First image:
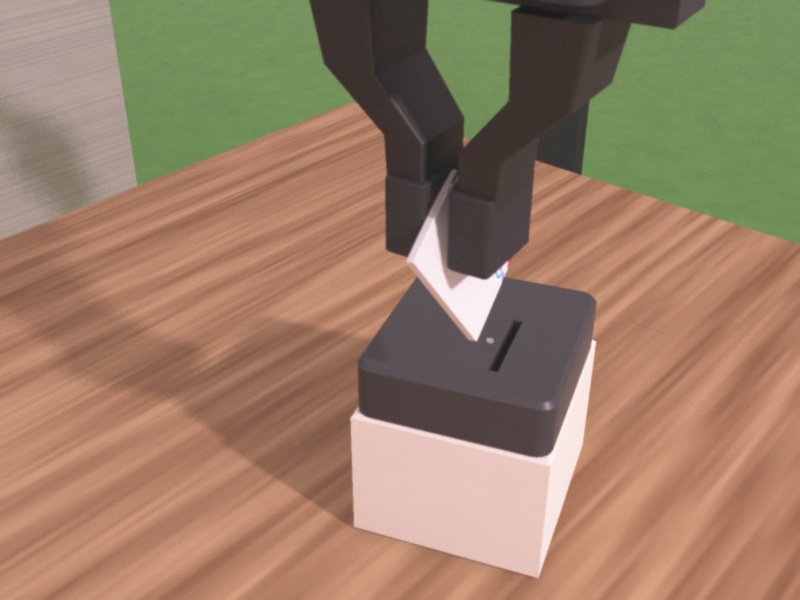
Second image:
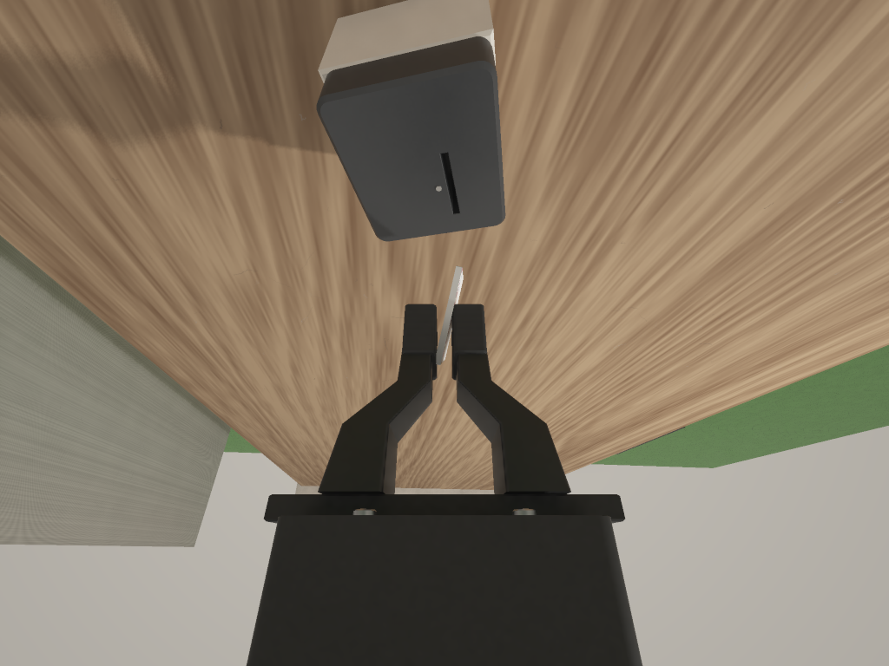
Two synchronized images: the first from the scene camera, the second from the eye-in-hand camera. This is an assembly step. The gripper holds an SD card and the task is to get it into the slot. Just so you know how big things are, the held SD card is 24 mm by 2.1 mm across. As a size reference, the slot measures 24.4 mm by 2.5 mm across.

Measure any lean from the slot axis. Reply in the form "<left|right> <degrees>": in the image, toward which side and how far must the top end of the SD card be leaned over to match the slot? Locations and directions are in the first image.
right 25

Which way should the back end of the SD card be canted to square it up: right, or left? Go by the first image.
It should be canted right.

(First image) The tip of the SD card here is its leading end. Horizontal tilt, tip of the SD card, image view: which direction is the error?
Right

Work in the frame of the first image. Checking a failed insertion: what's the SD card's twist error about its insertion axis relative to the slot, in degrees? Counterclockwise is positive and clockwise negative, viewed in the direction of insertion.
-11°

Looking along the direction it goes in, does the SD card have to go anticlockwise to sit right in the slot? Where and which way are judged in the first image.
Yes

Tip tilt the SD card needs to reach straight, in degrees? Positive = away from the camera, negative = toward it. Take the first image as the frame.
-24°

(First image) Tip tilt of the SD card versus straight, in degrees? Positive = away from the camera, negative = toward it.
+24°

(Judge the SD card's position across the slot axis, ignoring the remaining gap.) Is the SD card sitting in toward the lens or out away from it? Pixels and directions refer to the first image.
in

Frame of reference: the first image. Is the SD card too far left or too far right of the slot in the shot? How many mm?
Left, 4 mm
